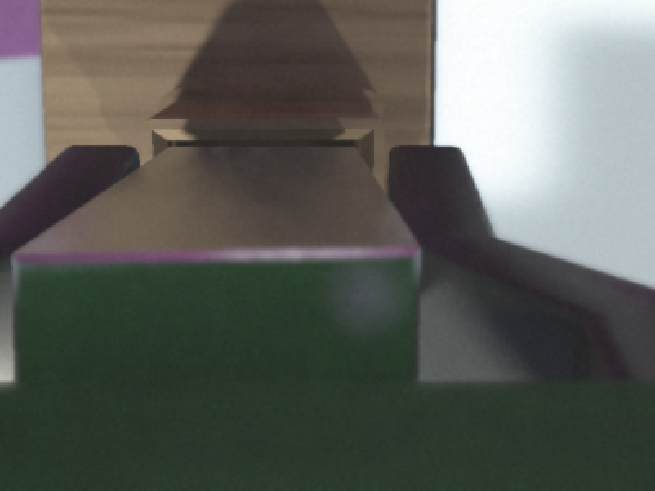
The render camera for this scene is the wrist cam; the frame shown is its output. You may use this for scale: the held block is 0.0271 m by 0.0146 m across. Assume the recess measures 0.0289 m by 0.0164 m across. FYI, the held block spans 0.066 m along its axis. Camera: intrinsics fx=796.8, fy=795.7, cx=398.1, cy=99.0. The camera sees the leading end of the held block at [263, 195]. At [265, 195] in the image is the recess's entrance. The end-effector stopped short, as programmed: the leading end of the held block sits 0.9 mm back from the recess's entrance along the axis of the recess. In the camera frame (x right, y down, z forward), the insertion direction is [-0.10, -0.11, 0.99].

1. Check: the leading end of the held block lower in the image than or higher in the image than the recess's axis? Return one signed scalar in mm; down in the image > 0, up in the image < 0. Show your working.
Leading end at [263, 195], recess at [265, 195]
Gap along the axis ≈ 0.9 mm
Pushed straight in, it lands at [263, 193]
Its miss has a component of 1.8 px up in the image
Scale that way ≈ 6.5 px/mm
Offset = 1.8 / 6.5 = 0.3 mm
Answer: -0.3
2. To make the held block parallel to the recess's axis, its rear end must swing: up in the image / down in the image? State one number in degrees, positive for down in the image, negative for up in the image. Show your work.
Leading end at [263, 195]
50 mm back along its center line: [238, 292]
If it were straight, that would be at [226, 328]
The difference has a component of 35.2 px up in the image
At about 11.02 px/mm, that's 35.2 / 11.02 = 3.2 mm
Its rear end leans asin(3.2 / 50) = 4° that way, so its leading end points down in the image
Answer: +4
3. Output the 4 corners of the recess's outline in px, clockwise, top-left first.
[165, 142], [361, 141], [360, 246], [167, 250]
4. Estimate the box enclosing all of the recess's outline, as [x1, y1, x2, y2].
[165, 141, 361, 250]
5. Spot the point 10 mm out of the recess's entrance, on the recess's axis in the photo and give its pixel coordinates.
[260, 212]
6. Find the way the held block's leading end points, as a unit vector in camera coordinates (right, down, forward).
[-0.13, -0.05, 0.99]
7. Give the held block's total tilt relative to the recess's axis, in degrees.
4°
